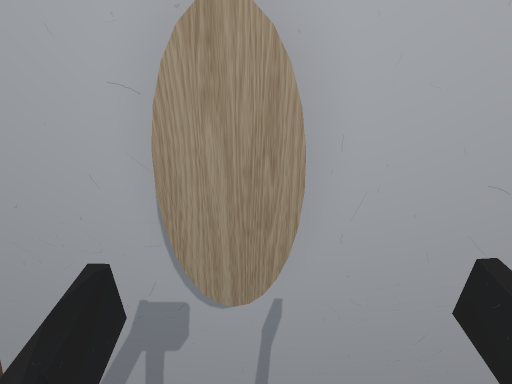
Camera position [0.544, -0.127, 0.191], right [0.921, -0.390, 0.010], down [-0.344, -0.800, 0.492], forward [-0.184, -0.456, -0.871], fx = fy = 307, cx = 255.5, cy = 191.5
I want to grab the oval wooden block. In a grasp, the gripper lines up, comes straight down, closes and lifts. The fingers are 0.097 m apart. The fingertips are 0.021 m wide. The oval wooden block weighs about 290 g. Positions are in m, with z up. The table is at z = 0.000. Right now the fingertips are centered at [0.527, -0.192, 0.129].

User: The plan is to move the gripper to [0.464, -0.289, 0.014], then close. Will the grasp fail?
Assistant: Yes.
